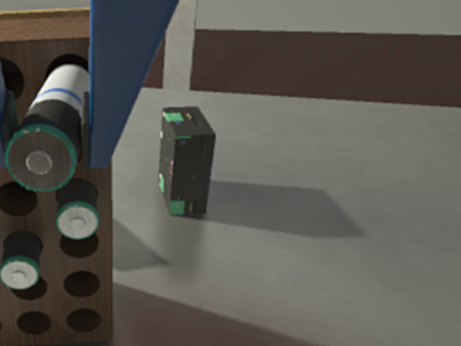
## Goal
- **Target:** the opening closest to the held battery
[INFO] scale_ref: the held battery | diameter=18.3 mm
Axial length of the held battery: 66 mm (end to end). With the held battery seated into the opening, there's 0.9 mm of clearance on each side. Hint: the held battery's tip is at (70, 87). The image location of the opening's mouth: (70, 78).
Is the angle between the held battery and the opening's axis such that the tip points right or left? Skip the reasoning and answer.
right
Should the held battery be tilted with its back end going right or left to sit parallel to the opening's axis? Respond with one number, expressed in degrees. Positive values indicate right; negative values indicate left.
7
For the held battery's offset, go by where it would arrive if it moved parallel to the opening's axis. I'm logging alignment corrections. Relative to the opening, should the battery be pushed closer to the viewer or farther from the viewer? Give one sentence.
It should be pushed closer to the viewer.
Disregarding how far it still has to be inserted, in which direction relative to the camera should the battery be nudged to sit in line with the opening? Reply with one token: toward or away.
toward
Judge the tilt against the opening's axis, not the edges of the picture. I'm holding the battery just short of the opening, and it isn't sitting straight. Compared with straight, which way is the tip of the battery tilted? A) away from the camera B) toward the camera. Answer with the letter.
A
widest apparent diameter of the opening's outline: 50 px
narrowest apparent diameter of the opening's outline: 48 px
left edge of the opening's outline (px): (45, 78)
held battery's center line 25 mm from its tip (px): (61, 109)
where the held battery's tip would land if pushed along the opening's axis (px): (70, 82)
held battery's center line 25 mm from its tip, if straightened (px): (70, 111)
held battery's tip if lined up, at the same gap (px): (70, 83)
